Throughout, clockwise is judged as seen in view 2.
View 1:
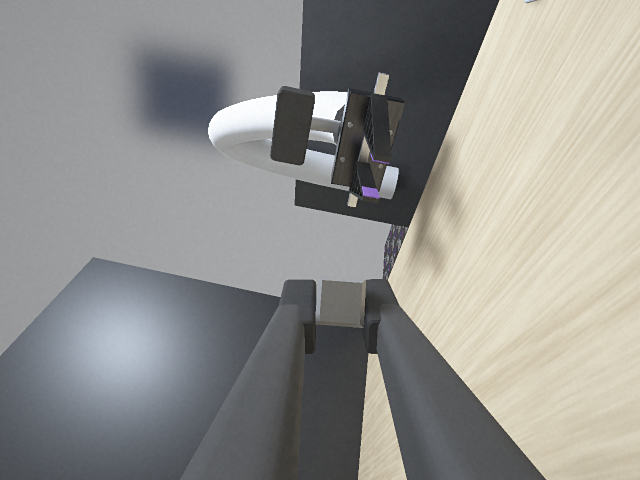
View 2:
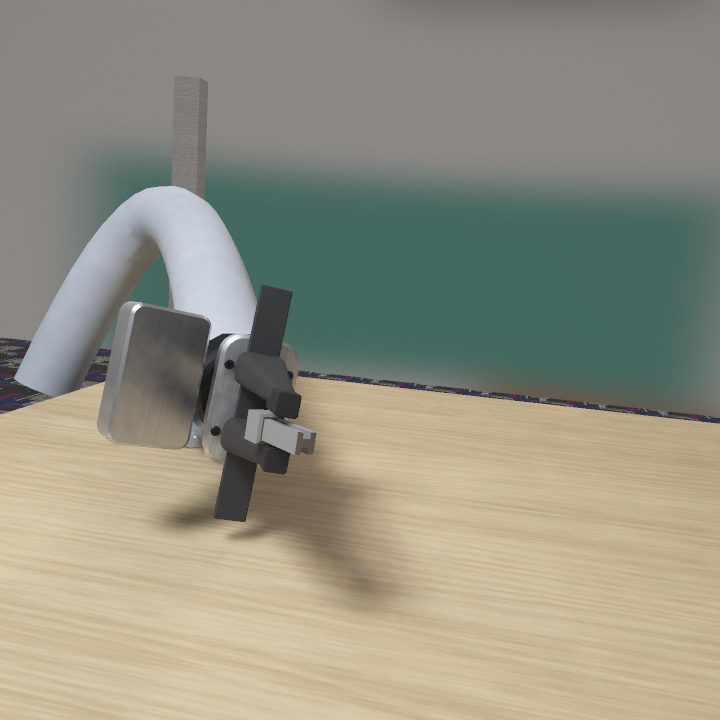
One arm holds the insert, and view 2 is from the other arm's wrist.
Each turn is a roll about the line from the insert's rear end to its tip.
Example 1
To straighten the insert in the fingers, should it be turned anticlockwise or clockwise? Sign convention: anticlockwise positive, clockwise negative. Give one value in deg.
-4

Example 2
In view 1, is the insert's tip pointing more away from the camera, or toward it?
away
